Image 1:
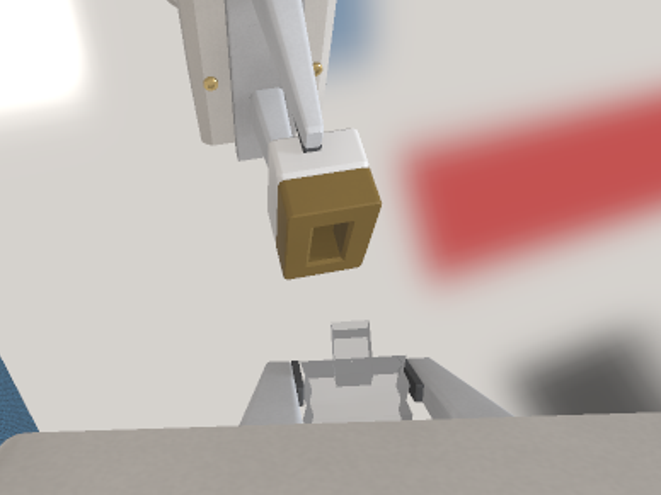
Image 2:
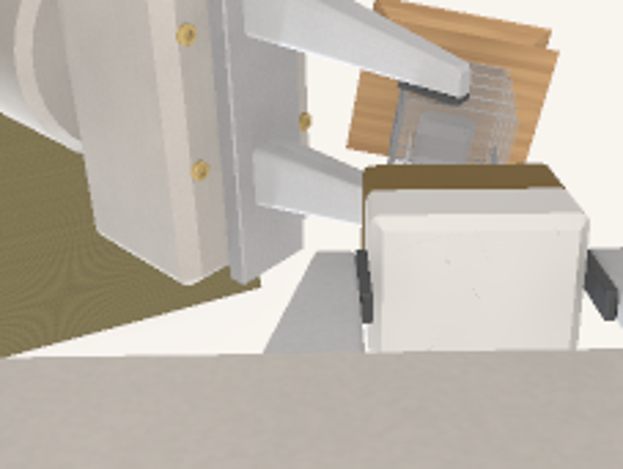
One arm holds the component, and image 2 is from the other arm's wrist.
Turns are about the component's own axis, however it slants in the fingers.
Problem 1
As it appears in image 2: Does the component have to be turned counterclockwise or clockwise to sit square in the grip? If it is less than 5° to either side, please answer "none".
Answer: counterclockwise
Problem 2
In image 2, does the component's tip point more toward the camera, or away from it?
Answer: toward
